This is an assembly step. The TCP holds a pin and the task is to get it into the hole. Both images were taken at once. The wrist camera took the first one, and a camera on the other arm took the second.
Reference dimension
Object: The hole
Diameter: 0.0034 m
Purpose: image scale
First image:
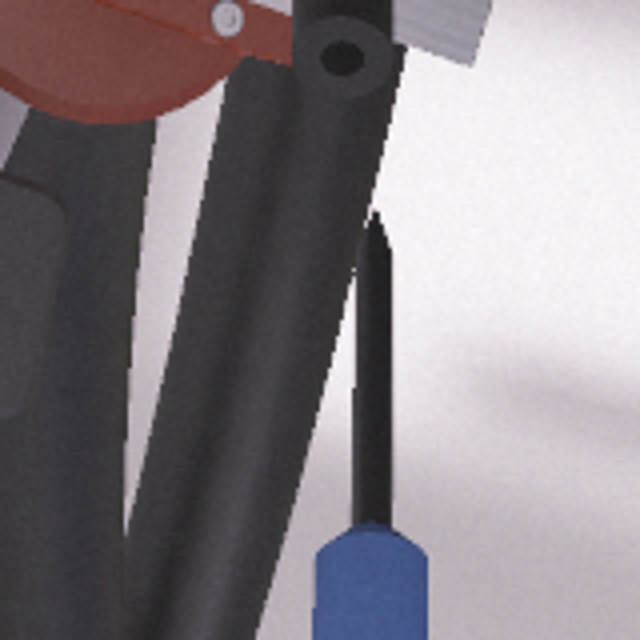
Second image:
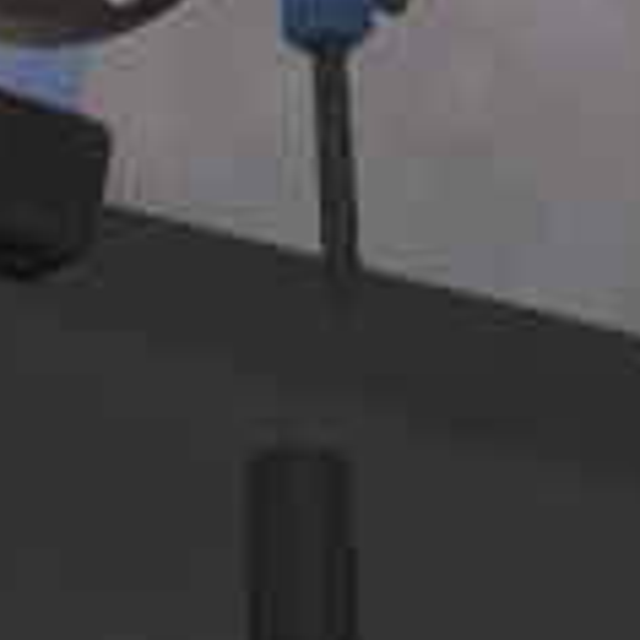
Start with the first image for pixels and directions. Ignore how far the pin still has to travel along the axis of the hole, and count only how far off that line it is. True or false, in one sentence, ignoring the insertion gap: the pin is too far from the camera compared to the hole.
True, it is too far from the camera.
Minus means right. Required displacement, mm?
2.7 mm
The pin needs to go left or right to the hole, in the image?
Left
